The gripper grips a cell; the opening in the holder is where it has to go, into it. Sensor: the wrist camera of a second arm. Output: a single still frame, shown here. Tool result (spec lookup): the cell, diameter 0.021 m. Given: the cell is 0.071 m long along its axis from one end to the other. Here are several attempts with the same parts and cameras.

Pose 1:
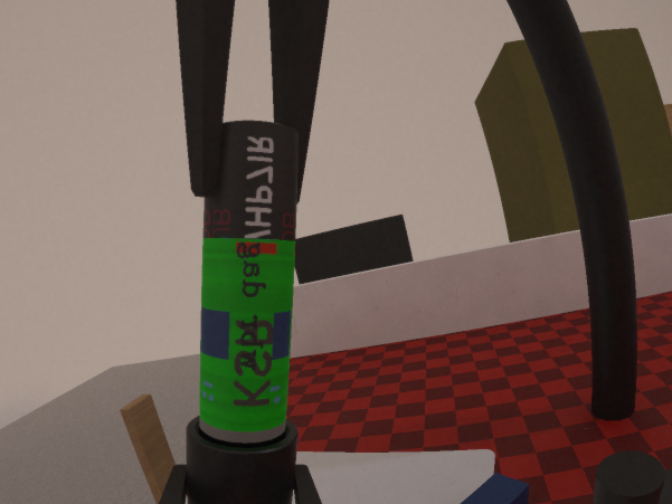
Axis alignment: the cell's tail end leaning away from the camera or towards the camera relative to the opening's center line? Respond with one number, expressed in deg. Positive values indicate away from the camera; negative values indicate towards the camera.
0

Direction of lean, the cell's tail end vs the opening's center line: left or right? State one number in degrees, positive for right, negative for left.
0
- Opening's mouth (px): [242, 427]
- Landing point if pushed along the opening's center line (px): [242, 427]

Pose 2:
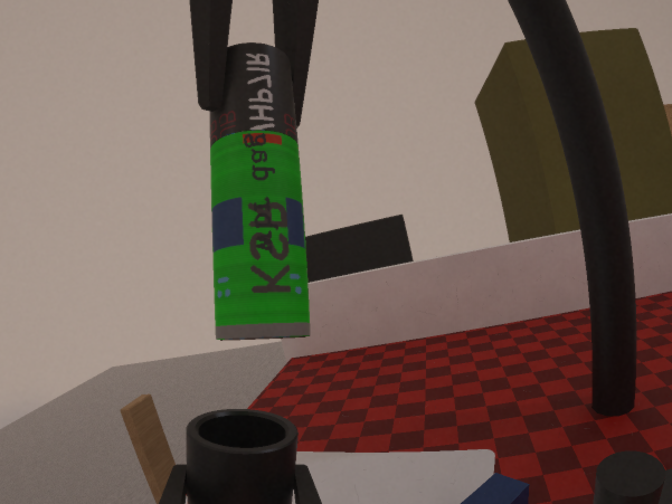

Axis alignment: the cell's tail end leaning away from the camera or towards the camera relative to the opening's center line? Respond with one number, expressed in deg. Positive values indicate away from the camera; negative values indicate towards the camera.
11

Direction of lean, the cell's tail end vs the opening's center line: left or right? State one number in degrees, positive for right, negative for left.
-5
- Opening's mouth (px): [242, 427]
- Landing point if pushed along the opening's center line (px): [258, 435]

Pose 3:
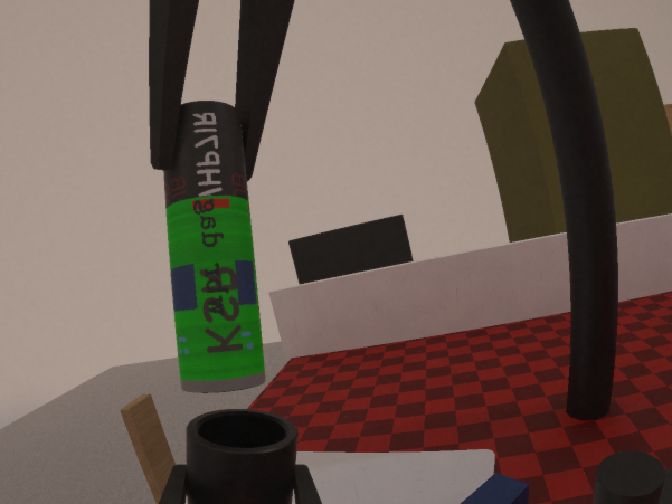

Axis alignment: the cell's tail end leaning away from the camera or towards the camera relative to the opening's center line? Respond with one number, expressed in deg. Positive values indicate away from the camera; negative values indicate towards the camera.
9

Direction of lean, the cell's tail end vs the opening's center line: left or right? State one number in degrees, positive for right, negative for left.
-7
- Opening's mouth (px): [242, 427]
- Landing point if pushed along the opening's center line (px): [222, 421]

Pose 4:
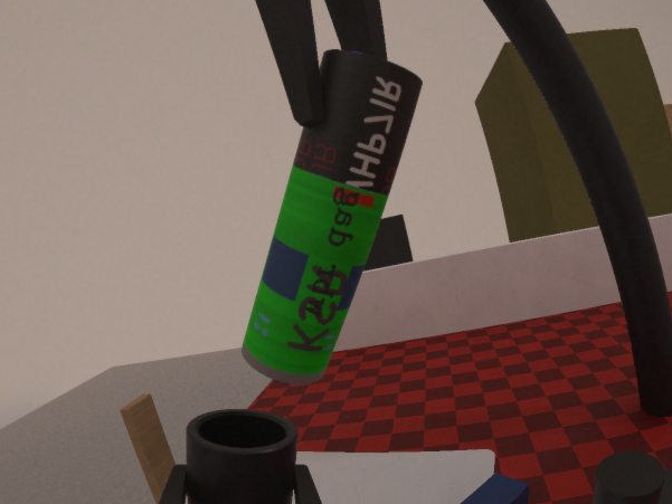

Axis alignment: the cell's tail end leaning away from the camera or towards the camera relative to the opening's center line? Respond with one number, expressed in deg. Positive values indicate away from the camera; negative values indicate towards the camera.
-16

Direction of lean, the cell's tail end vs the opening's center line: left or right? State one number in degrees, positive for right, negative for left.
13
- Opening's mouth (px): [242, 427]
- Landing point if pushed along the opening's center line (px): [279, 424]

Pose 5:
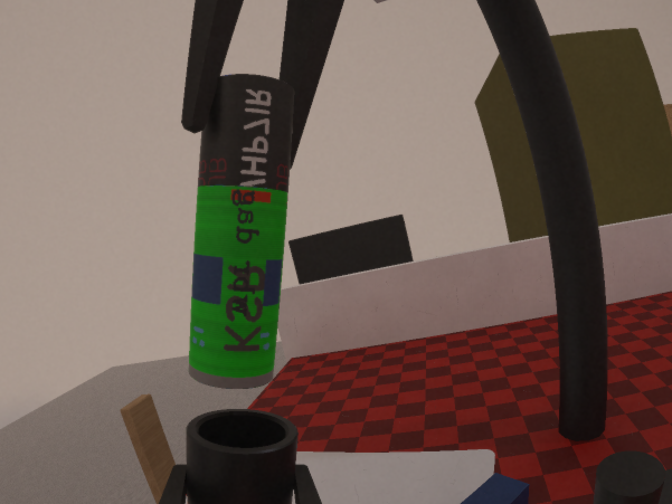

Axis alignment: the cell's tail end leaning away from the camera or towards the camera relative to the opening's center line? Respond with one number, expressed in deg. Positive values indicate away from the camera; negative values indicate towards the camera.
-4

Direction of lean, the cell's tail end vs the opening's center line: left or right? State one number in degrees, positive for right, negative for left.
2
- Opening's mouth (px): [242, 427]
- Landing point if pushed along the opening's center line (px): [229, 419]

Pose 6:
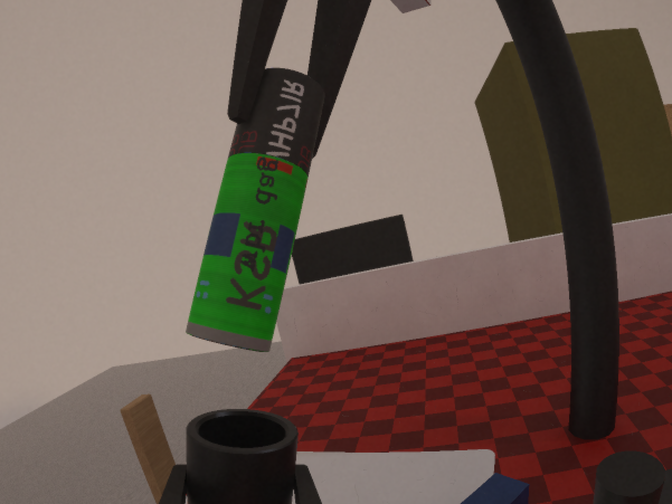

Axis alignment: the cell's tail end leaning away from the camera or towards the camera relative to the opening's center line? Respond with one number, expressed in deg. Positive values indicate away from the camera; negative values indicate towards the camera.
9

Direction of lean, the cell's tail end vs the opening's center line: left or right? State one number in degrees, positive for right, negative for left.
11
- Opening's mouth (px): [242, 427]
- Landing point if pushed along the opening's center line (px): [225, 420]

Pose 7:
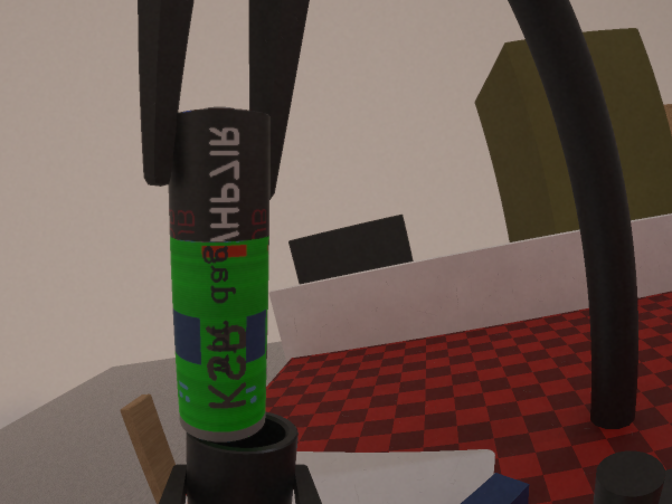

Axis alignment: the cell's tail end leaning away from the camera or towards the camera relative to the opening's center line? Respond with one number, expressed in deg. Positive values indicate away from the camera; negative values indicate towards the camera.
-10

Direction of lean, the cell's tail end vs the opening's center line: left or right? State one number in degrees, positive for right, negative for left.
-2
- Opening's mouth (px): [242, 427]
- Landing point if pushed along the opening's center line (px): [222, 425]
